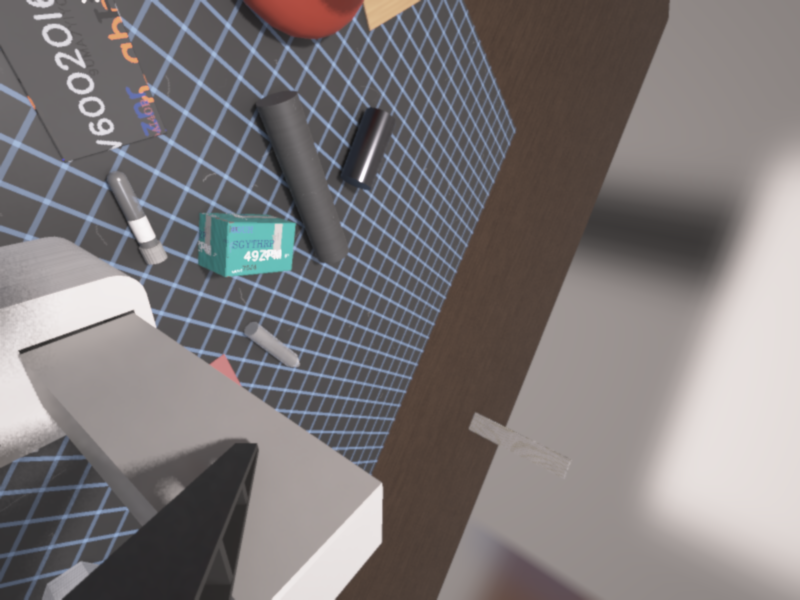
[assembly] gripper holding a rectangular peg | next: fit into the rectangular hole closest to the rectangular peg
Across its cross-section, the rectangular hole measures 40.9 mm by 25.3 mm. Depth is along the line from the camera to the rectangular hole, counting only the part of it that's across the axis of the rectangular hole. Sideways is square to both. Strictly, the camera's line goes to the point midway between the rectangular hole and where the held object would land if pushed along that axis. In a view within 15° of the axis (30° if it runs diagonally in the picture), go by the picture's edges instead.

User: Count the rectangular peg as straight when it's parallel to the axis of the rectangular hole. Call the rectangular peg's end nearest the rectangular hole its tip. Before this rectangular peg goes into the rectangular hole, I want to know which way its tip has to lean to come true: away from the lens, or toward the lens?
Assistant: Away from the lens
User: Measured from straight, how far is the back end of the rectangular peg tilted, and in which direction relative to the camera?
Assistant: 1.7°, away from the camera
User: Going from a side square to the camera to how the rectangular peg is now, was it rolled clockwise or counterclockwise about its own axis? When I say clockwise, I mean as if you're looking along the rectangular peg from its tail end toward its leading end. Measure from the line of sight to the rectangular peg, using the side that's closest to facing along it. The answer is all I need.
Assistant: clockwise
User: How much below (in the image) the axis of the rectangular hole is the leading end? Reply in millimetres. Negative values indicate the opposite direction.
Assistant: +1
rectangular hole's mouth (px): x=90, y=353
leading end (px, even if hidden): x=89, y=356
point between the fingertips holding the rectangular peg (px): x=255, y=482
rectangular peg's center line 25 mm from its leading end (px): x=117, y=381
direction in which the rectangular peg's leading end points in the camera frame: [-0.80, -0.31, 0.52]
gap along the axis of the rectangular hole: 2 mm
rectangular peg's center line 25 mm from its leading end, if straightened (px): x=115, y=380
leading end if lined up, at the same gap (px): x=92, y=355
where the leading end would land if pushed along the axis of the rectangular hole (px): x=87, y=355
